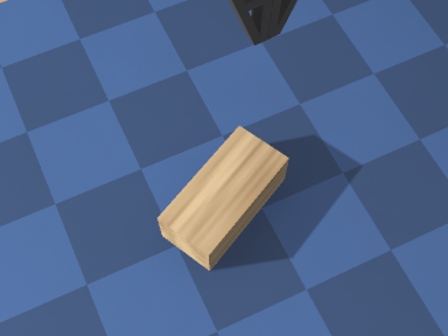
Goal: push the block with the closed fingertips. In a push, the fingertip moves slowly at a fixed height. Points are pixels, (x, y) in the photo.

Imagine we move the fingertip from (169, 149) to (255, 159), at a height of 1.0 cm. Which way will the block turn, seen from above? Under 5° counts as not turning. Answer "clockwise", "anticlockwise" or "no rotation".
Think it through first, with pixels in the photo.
In the photo, it goes mostly right.
The center of mass is at (224, 197).
The push's line passes above the center of mass.
Pushing right, above the center of mass, turns it clockwise.
Answer: clockwise
